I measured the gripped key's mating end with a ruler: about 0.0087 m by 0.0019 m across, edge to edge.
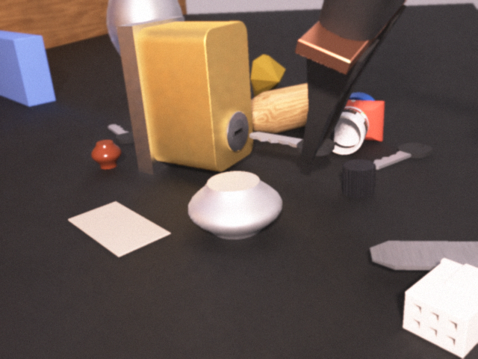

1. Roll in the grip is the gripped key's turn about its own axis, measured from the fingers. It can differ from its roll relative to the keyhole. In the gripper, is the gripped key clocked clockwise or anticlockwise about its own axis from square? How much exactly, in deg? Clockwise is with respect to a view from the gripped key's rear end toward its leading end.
Can't tell exactly from this view: somewhere between 23 degrees clockwise and 8 degrees anticlockwise. I'd look again from closer, or from another side.
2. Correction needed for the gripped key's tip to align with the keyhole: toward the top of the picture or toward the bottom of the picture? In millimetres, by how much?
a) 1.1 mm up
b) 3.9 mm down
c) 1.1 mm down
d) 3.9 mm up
a
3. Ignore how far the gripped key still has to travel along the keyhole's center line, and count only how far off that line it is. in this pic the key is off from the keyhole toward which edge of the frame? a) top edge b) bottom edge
b
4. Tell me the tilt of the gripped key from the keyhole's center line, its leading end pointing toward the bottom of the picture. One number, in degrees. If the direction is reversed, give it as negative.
-2
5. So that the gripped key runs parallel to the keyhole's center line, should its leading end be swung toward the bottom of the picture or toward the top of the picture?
Down
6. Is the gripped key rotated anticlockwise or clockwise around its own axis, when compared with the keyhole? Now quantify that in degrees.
Unclear from this view: somewhere between 23 degrees clockwise and 9 degrees anticlockwise. I'd look again from closer, or from another side.
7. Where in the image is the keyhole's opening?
(238, 131)
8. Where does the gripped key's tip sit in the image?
(250, 135)
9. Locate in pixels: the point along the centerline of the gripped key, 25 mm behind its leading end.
(288, 141)
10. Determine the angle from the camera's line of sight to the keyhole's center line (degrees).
59
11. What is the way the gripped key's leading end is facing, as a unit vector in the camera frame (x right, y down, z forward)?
[-0.83, -0.19, 0.52]
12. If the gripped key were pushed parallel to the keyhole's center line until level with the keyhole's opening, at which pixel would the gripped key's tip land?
(237, 133)
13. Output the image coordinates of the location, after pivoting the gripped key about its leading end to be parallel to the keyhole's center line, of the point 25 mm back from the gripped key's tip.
(288, 139)
